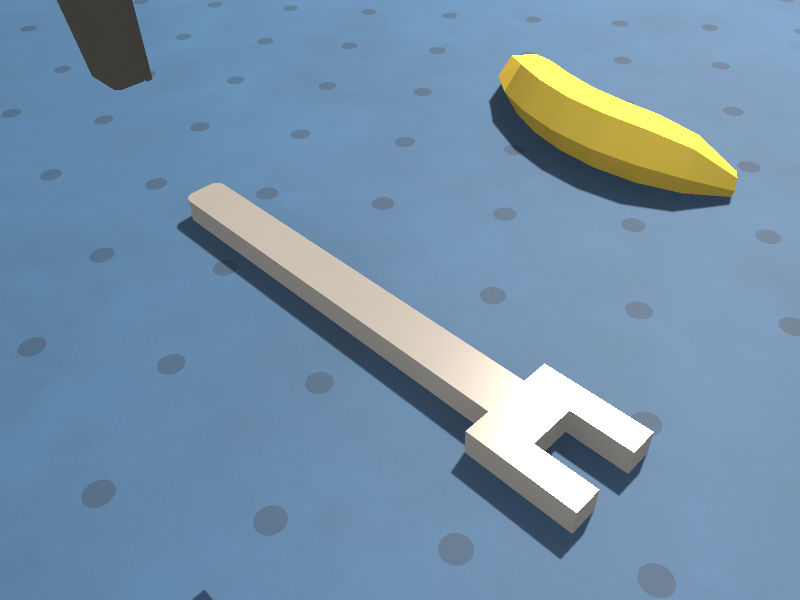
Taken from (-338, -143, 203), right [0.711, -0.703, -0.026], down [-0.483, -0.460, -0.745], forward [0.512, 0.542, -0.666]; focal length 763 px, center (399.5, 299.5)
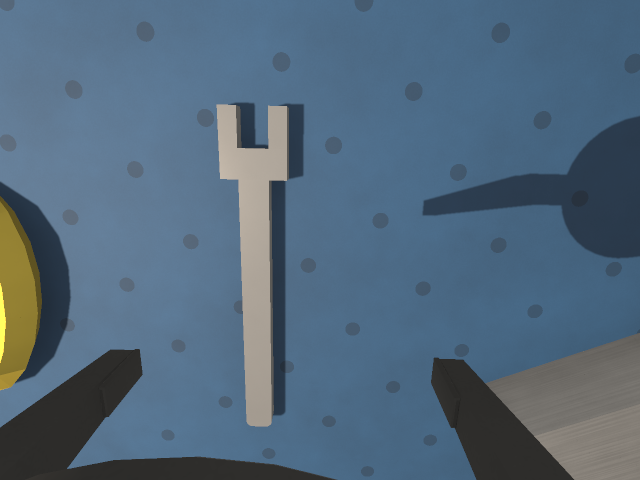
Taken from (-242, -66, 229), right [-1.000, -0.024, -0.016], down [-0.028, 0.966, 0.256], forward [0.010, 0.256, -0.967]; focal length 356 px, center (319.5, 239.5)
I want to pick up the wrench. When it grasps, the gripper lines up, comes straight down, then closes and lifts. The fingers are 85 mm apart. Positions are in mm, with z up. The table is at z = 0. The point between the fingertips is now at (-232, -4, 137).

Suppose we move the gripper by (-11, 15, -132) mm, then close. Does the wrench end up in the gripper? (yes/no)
no

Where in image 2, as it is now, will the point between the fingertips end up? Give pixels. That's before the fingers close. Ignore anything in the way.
(324, 266)

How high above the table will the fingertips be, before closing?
5 mm
